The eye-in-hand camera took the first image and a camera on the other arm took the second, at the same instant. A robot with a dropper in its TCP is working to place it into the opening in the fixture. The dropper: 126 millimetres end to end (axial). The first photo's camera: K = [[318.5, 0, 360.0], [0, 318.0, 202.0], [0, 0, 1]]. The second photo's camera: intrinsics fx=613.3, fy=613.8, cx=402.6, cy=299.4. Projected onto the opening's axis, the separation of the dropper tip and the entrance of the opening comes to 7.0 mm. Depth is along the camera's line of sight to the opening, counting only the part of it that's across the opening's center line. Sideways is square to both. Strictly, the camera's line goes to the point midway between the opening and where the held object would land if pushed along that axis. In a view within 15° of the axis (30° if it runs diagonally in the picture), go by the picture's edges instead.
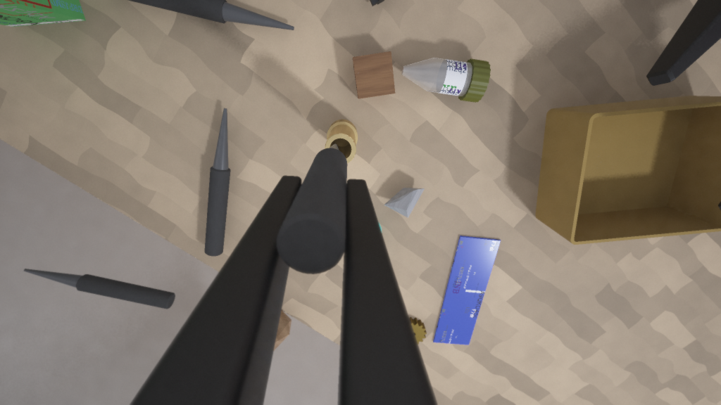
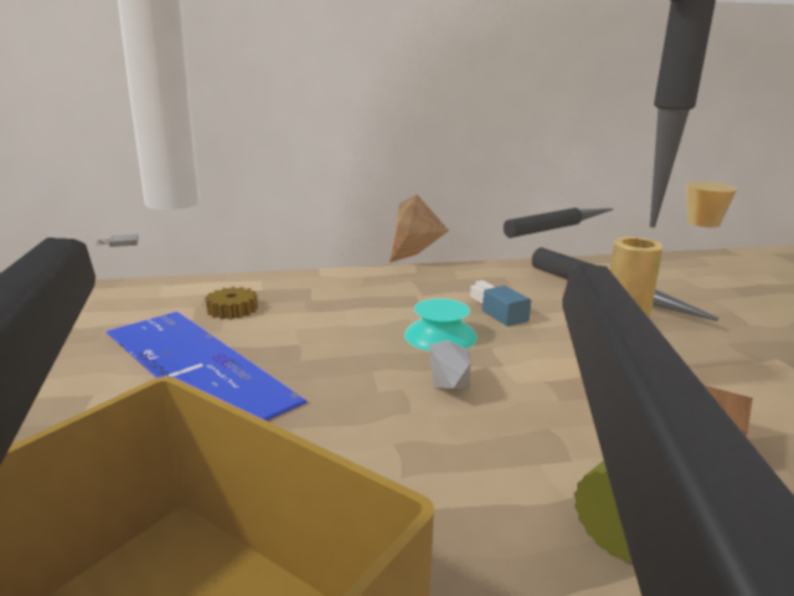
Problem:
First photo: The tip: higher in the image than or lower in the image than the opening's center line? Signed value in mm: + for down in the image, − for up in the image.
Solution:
-3.5
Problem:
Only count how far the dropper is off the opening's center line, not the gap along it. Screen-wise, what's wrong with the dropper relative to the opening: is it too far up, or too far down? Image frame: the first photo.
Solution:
It's too far up on the screen.
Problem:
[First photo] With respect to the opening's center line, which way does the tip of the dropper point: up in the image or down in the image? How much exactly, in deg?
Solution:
0 degrees
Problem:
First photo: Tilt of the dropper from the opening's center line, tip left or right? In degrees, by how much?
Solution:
0 degrees
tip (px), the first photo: (335, 145)
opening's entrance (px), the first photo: (340, 149)
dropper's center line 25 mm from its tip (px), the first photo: (333, 154)
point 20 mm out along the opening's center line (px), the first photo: (339, 156)
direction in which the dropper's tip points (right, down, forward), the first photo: [-0.03, -0.34, 0.94]
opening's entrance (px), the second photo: (638, 243)
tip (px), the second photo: (652, 227)
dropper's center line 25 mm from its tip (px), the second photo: (663, 166)
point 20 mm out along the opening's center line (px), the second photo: (646, 195)
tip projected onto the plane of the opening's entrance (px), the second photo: (649, 243)
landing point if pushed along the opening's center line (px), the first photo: (335, 143)
